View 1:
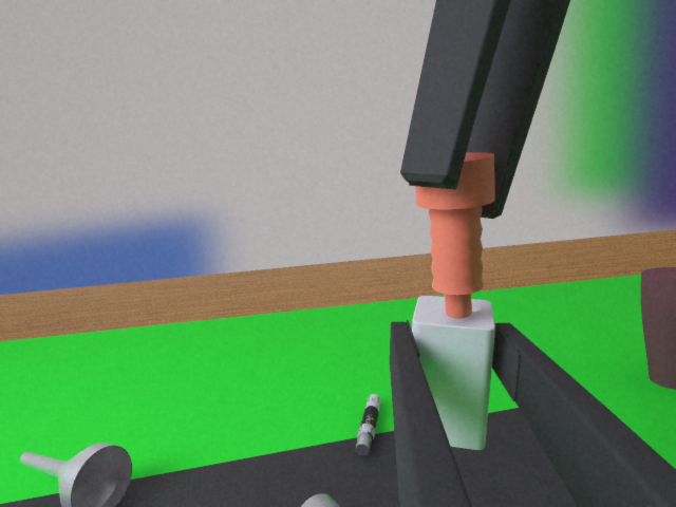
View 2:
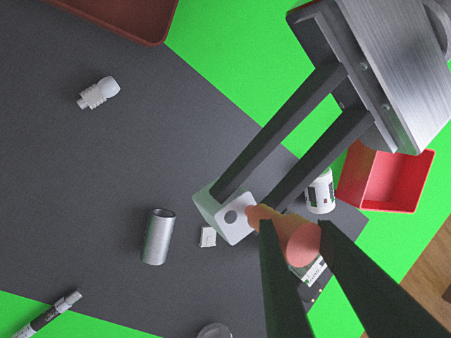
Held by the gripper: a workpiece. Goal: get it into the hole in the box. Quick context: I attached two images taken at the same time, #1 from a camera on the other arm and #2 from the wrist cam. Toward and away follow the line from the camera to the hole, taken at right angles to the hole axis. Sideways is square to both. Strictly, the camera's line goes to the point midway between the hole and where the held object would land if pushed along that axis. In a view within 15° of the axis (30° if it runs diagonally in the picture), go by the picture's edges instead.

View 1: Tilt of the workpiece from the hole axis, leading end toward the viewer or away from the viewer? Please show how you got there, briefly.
If it were straight, the workpiece would be seen about 69° from end-on
It's seen about 66° from end-on
Its tail end leans 69 - 66 = 3° toward the viewer, so its leading end points away from the viewer
Answer: Away

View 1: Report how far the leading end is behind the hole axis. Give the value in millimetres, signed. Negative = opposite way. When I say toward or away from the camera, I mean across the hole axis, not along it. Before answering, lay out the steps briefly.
View 1: leading end at (458, 313), hole at (468, 307)
View 2: leading end at (249, 210), hole at (230, 217)
Let g be the gap along the axis, d the offset away from view 1's camera, and s the offset to the right in view 1
s ≈ -3.0 mm
In view 1 it looks -2.3 mm out along the axis: 0.94 g + 0.34 d = -2.3
In view 2 it looks -10.3 mm across the axis (down is positive): 0.94 d - 0.35 s = -10.3
Solving: g = 1.9 mm, d = -12.1 mm
Answer: -12.1

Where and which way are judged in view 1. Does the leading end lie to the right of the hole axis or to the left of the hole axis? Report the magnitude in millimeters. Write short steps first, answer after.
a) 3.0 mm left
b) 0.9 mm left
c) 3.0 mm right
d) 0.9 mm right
Leading end at (458, 313), hole at (468, 307)
Gap along the axis ≈ 2.0 mm
Pushed straight in, it lands at (458, 318)
Its miss has a component of 9.2 px to the left
Scale that way ≈ 3.04 px/mm
Offset = 9.2 / 3.04 = 3.0 mm
Answer: a

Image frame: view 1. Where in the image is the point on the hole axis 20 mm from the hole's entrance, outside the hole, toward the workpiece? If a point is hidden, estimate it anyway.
(472, 251)

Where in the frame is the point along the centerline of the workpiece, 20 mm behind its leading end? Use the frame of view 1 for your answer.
(456, 254)

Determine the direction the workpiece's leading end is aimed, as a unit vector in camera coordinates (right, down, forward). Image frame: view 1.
[0.10, 0.95, 0.28]

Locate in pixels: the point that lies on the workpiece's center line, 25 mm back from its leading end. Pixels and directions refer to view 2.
(274, 225)

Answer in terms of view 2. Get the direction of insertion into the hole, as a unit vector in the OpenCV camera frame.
[-0.41, -0.19, 0.89]

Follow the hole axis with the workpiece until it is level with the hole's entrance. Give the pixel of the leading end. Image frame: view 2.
(248, 209)

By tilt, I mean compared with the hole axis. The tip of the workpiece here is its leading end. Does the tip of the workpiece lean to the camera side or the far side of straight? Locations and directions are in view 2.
It leans to the camera side, by 6°.
